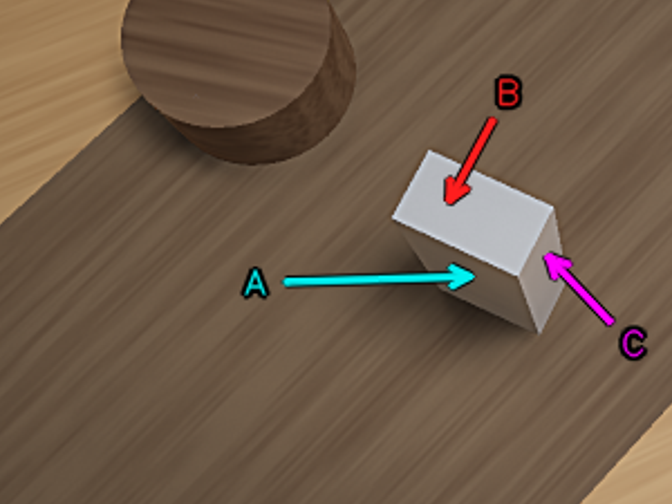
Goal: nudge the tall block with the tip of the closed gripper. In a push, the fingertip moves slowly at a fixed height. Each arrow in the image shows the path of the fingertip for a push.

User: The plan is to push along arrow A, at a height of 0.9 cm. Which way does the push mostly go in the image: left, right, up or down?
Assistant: right

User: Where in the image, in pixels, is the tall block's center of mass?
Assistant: (490, 252)

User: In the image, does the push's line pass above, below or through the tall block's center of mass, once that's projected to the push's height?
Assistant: Through it

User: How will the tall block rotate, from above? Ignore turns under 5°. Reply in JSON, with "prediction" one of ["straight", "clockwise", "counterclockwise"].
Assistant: {"prediction": "straight"}
